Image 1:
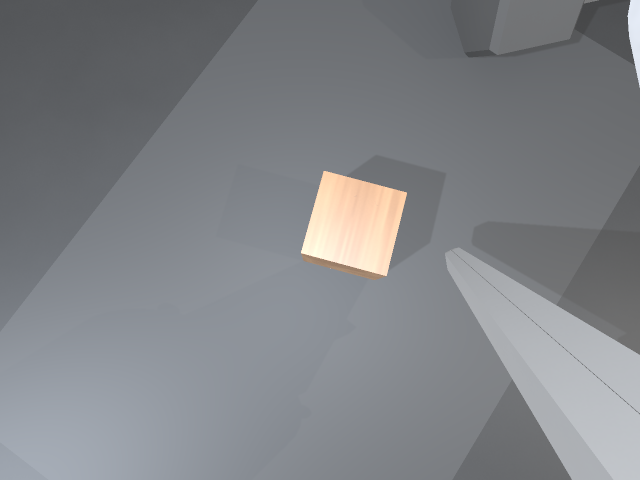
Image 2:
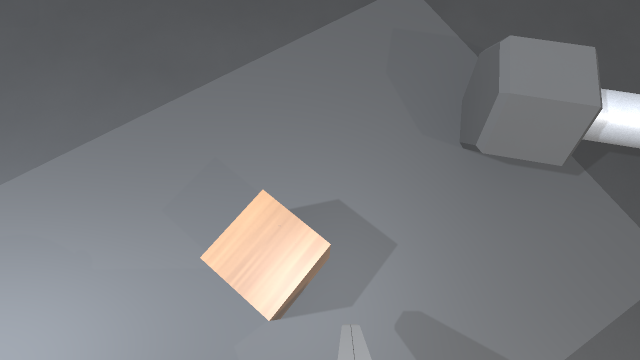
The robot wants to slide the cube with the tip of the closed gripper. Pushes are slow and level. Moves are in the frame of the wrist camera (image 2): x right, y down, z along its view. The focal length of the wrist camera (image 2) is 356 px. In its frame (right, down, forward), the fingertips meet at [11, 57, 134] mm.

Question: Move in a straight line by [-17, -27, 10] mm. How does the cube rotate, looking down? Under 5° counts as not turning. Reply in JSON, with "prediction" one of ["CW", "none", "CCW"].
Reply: {"prediction": "CCW"}

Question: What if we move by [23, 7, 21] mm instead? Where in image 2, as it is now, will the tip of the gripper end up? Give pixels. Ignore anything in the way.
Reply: [399, 325]

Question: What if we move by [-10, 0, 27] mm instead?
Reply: [323, 305]
